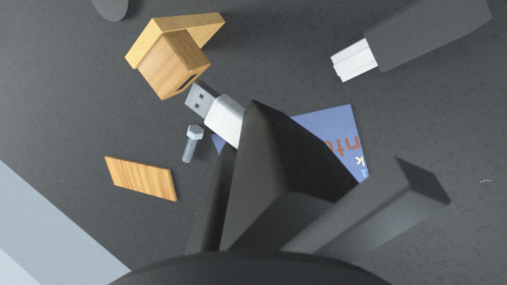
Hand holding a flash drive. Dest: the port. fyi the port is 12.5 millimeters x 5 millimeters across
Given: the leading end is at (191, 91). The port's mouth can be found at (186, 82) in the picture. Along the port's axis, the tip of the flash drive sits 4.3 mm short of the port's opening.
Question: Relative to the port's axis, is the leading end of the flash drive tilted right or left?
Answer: left
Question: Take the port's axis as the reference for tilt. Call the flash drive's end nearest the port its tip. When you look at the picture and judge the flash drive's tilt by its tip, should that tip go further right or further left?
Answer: The tip should go further right.
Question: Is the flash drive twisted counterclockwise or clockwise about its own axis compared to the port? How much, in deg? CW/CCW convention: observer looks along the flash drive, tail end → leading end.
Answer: 0°
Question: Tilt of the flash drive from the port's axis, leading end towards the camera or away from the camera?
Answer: away
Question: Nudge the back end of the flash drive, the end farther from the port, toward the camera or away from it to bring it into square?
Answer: Away from it
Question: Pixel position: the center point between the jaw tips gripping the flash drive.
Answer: (250, 131)
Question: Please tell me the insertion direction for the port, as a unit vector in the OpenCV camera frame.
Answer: [-0.58, -0.80, -0.12]
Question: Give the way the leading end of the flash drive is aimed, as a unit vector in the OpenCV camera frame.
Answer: [-0.79, -0.61, 0.06]
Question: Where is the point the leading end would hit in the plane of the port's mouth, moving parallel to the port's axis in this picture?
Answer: (185, 82)
